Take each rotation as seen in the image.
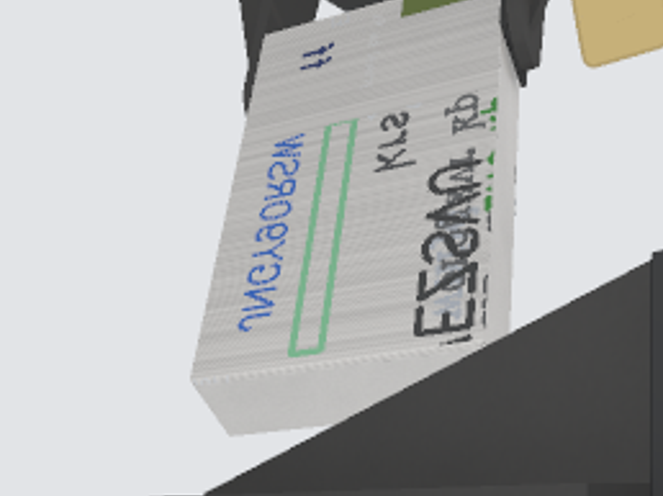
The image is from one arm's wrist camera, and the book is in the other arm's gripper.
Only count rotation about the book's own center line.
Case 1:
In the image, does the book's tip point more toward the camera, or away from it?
toward
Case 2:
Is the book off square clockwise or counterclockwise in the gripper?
clockwise
